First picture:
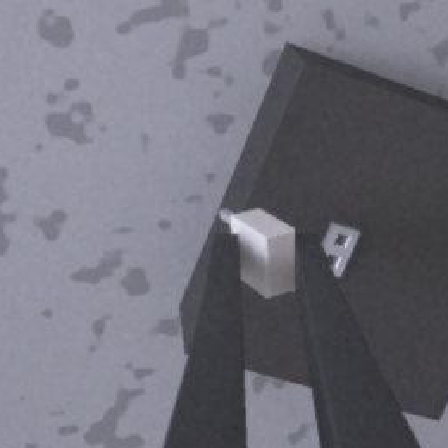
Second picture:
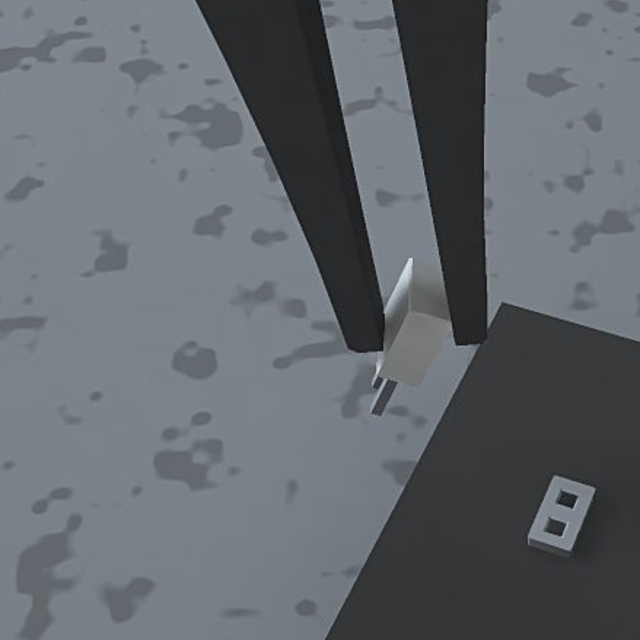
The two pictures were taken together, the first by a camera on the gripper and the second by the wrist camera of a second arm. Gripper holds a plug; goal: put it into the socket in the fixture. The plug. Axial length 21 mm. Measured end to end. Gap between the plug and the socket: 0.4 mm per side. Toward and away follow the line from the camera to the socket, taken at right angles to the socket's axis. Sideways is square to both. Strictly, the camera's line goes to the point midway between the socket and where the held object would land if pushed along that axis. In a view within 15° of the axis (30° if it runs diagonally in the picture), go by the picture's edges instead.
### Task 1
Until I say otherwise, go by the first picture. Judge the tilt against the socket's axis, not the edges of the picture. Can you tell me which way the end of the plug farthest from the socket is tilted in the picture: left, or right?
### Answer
Right

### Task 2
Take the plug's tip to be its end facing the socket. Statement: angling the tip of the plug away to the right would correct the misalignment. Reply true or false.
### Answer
true
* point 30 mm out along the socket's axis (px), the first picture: (382, 330)
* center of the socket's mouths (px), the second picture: (562, 512)
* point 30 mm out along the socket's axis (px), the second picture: (576, 369)
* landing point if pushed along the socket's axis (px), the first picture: (217, 204)

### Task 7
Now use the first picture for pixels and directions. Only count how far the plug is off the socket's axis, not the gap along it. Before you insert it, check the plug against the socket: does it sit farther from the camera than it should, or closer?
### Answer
Closer

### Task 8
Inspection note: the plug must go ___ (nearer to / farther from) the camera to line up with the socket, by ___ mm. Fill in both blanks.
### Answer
Farther from, 21.3 mm
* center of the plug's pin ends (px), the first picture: (223, 225)
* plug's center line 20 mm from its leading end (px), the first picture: (277, 261)
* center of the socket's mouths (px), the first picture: (337, 251)
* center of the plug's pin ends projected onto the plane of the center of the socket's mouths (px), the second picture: (378, 441)
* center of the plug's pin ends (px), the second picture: (376, 398)
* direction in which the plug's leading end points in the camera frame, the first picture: [-0.47, -0.13, 0.87]

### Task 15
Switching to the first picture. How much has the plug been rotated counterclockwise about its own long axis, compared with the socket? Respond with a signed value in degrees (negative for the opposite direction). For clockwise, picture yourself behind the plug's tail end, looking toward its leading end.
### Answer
+21

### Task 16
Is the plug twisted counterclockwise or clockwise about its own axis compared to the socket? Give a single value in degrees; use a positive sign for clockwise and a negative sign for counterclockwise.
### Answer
-21
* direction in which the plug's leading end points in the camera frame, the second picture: [-0.40, 0.74, 0.55]
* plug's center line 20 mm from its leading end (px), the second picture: (427, 297)
